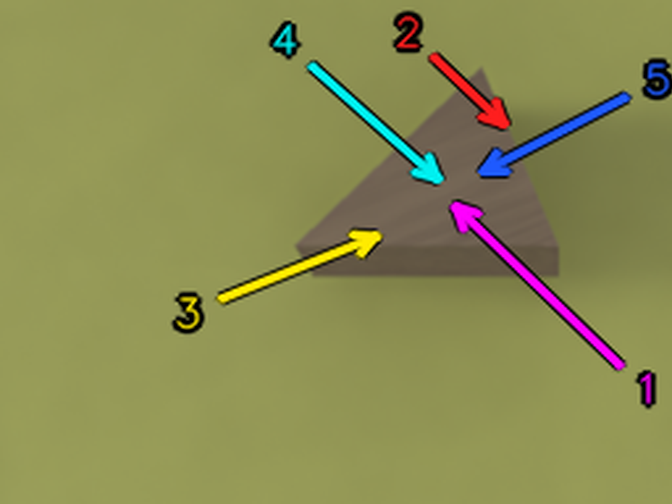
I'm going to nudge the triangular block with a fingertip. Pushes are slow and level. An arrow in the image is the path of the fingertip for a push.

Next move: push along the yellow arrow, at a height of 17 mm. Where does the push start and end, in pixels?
From (221, 298) to (376, 236)

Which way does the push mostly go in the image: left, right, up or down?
right

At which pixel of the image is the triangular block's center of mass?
(449, 203)

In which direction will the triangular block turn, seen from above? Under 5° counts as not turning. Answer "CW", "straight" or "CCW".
straight
